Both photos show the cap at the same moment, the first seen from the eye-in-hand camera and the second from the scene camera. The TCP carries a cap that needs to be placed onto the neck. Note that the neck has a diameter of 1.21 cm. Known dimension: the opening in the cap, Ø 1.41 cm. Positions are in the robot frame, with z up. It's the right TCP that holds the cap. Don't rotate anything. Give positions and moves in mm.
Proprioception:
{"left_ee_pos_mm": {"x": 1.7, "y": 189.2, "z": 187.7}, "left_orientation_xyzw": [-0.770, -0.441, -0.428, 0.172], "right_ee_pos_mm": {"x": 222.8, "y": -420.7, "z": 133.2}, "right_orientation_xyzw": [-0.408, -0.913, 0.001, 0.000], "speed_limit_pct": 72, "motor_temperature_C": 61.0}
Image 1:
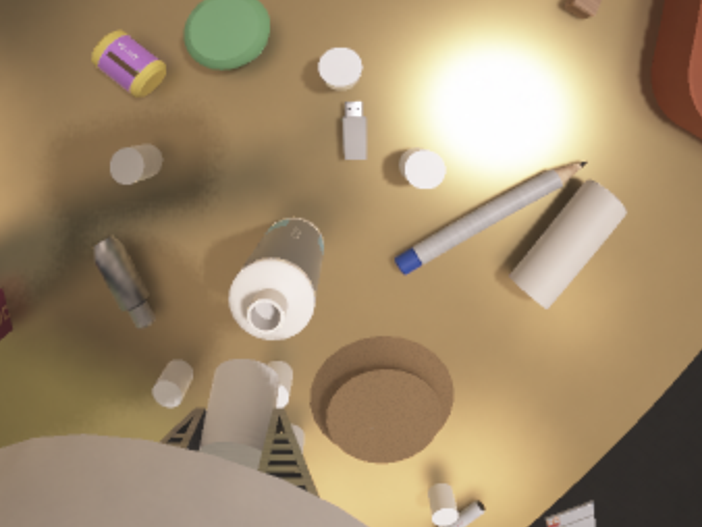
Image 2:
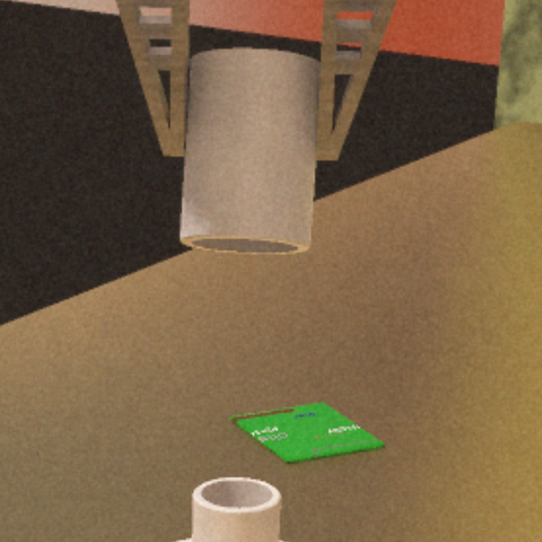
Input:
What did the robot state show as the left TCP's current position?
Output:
{"x": 1.7, "y": 189.2, "z": 187.7}
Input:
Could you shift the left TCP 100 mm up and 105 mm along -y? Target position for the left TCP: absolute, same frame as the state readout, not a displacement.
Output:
{"x": 1.7, "y": 84.2, "z": 287.7}
